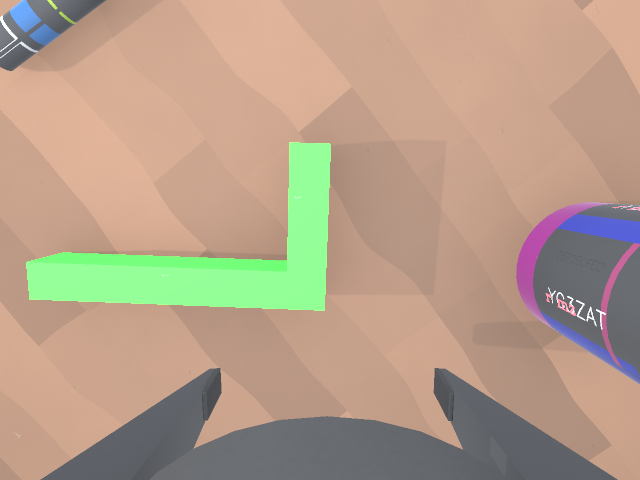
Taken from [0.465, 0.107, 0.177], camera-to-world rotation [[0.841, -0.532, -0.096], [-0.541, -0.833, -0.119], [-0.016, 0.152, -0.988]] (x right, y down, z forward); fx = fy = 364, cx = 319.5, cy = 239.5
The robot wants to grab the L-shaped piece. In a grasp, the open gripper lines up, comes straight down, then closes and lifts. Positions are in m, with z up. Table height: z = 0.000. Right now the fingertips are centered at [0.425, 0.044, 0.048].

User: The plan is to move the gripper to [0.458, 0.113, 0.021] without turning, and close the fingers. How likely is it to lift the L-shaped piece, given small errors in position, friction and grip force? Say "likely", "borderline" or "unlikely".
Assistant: borderline

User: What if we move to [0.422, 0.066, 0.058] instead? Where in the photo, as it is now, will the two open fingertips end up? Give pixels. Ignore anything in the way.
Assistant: [171, 349] and [402, 348]

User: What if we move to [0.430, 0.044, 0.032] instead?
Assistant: [241, 354] and [433, 354]

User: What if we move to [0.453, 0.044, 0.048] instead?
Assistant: [282, 342] and [499, 342]
